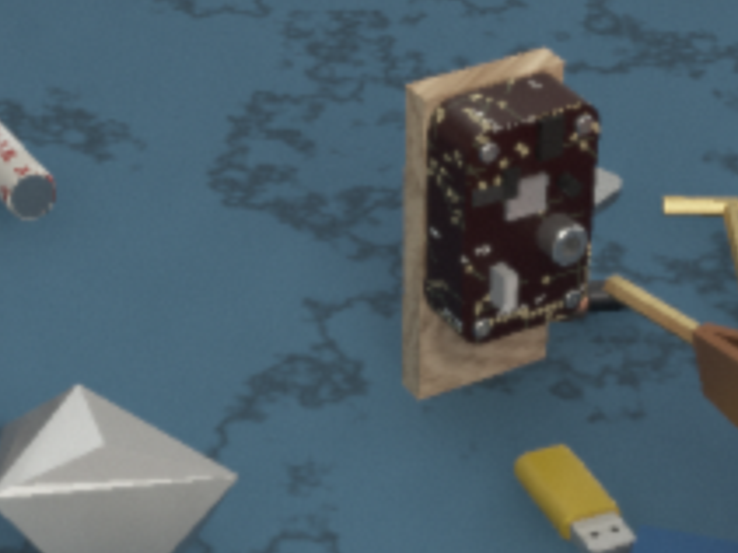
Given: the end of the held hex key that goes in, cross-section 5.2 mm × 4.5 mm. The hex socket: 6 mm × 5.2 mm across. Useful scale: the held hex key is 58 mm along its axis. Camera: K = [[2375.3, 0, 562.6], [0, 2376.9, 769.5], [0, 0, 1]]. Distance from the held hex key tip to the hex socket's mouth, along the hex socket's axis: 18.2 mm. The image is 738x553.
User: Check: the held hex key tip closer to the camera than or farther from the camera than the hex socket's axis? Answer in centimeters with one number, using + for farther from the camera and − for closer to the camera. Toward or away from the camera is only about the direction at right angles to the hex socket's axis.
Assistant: -0.06
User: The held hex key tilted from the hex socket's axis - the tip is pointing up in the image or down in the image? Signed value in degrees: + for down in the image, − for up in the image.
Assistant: 6
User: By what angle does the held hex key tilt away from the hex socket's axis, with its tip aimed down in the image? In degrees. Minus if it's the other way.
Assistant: 6
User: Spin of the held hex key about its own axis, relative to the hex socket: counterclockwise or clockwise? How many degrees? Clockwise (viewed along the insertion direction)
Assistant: Unclear from this view: somewhere between 34° clockwise and 20° counterclockwise. I'd look again from closer, or from another side.
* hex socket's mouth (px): [571, 246]
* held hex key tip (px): [611, 284]
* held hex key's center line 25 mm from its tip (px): [677, 324]
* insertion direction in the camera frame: [-0.56, -0.59, 0.58]
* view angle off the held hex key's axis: 44°
